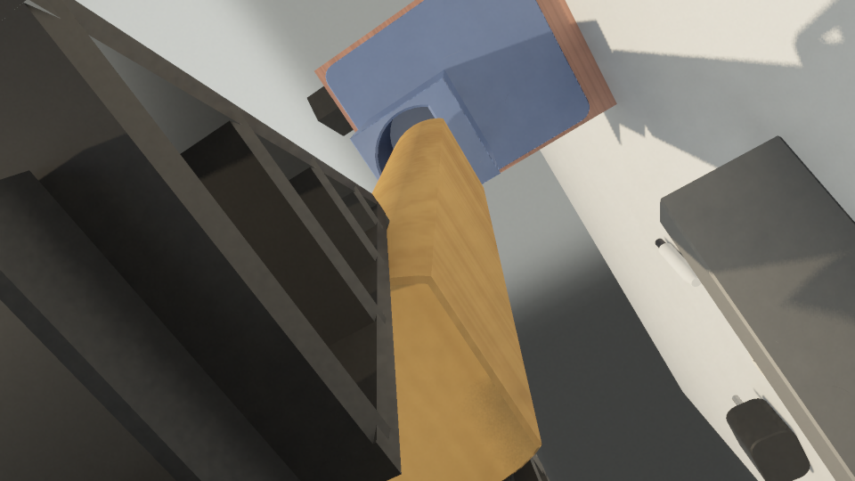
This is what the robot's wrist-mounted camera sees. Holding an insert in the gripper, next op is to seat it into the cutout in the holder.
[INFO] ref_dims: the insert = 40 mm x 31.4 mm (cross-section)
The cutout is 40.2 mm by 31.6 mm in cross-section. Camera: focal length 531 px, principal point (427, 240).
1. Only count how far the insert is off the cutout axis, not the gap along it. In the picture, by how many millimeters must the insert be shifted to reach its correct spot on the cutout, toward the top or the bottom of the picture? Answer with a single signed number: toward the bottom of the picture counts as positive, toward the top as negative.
-3 mm

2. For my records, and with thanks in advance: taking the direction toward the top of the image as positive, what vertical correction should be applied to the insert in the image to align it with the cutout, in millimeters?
+3 mm

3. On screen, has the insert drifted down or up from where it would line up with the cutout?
Down

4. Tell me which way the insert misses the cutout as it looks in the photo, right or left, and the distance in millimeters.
Right, 6 millimeters

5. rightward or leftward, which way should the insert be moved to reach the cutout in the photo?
leftward

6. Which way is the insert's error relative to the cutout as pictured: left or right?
Right
